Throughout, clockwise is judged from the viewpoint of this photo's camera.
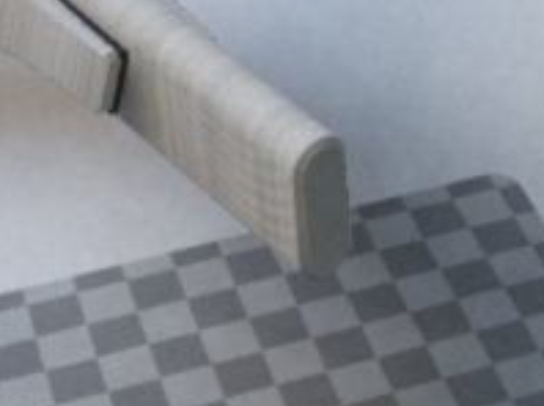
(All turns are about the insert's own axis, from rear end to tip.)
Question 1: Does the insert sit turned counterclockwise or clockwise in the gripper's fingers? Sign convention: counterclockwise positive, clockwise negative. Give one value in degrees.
17.2
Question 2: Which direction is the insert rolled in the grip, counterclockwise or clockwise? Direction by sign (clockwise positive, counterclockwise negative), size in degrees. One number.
-17.2
